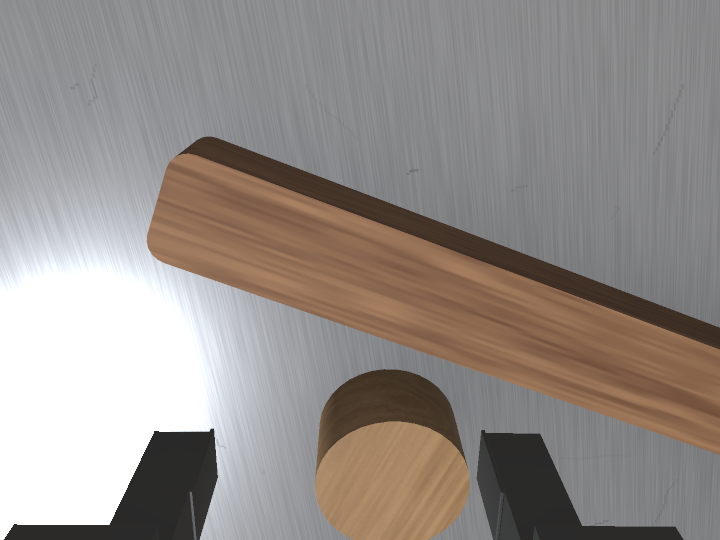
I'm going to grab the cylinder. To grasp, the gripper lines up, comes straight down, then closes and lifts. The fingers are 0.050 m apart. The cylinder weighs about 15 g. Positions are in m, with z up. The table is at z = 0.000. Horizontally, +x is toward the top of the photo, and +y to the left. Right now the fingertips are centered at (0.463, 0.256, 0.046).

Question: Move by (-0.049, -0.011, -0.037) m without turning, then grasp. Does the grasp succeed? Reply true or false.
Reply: false

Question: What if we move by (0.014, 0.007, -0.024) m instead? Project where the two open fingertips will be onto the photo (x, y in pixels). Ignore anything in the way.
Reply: (201, 328) and (432, 330)
